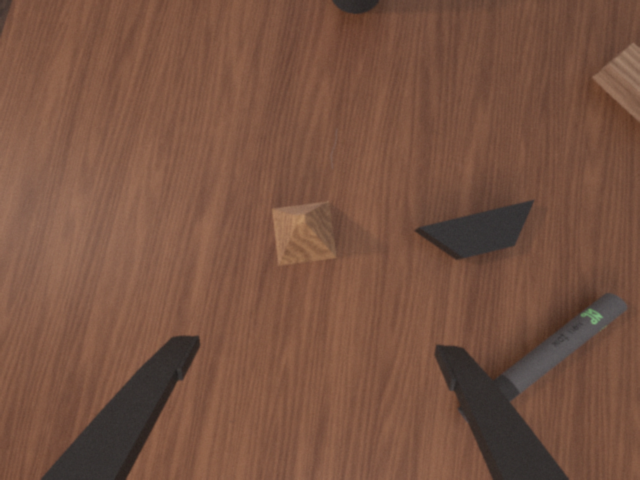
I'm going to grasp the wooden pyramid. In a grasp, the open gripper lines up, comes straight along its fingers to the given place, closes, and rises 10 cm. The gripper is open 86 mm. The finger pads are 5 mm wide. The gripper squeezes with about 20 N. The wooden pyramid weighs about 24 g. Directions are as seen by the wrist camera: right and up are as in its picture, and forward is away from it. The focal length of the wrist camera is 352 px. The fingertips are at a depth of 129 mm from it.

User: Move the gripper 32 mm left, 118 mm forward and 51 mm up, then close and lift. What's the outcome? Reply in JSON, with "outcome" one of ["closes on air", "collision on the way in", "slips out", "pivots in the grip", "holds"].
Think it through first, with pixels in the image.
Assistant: Open fingertips: [212, 220] and [334, 224]
Their height above the table: 27 mm
Way in: clear.
The fingers overlap it by 21 mm from their tips.
Width at the pads: 25 mm
Once gripped, the pads press on it about 25° from head-on.
Weight: about 24 g
Center of mass: [303, 229]
The pads can hold that.
Answer: {"outcome": "holds"}
